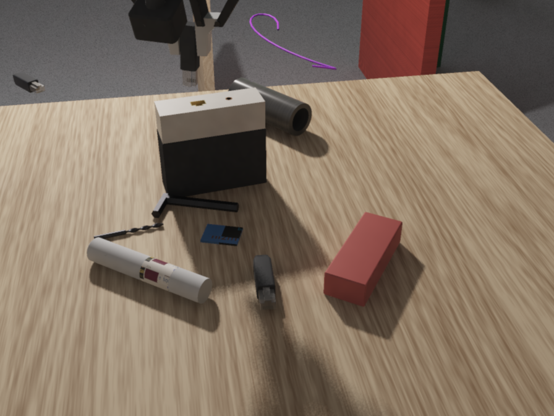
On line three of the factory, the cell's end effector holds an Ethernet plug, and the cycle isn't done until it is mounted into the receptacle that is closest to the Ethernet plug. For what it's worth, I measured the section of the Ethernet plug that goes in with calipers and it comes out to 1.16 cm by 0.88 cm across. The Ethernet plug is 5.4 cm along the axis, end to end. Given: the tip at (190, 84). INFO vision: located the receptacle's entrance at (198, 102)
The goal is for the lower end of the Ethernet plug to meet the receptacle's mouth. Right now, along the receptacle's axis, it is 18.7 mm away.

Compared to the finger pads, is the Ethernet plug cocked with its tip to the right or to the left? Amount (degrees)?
Left, 4°
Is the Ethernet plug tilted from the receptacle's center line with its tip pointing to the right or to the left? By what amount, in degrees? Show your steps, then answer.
Tip at (190, 84)
50 mm back along its center line: (189, 28)
If it were straight, that would be at (185, 28)
The difference has a component of 4.1 px to the right
At about 1.21 px/mm, that's 4.1 / 1.21 = 3.4 mm
Its top leans asin(3.4 / 50) = 4° that way, so its tip points to the left
So: Left, 4°
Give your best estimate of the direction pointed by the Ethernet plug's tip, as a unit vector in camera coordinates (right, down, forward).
[-0.06, 0.84, 0.53]
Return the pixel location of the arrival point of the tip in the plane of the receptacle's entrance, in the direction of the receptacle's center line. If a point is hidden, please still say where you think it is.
(191, 103)
